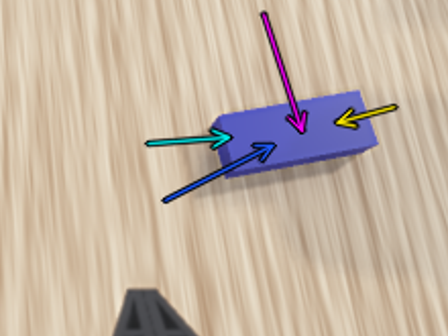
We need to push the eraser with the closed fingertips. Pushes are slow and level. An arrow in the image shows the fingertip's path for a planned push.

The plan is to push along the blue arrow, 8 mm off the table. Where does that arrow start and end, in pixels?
From (165, 200) to (272, 145)

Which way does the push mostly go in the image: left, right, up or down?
right

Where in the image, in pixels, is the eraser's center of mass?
(291, 134)

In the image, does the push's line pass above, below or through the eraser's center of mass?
Through it

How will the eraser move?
It slides along with almost no turn.
